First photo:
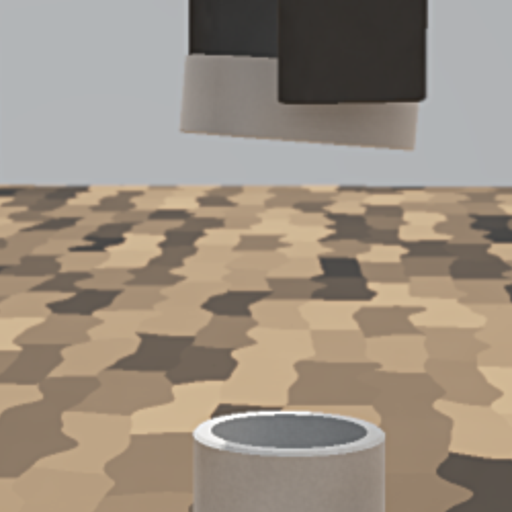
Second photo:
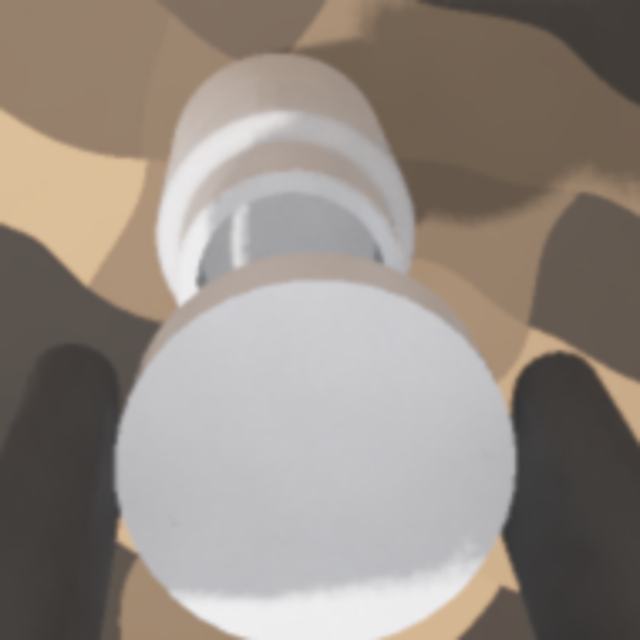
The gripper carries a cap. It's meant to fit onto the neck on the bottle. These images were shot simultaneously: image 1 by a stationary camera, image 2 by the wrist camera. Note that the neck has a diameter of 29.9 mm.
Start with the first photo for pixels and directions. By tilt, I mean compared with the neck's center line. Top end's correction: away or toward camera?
toward
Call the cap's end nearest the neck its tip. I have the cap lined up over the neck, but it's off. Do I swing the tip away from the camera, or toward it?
Away from the camera.
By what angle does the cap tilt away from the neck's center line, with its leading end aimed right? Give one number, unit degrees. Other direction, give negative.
-4.7
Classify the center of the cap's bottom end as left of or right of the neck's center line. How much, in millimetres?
1 mm right
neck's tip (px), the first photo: (288,430)
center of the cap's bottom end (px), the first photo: (296,141)
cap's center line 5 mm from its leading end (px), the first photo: (298,108)
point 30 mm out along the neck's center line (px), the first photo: (289,239)
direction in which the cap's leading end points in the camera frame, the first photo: [-0.08, 0.99, 0.08]
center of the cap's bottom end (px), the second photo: (313,430)
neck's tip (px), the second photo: (291,284)
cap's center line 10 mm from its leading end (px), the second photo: (315,467)
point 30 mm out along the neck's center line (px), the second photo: (300,376)
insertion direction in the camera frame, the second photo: [0.00, -0.21, 0.98]
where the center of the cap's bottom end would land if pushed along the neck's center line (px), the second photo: (295,278)
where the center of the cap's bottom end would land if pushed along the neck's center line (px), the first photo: (294,430)
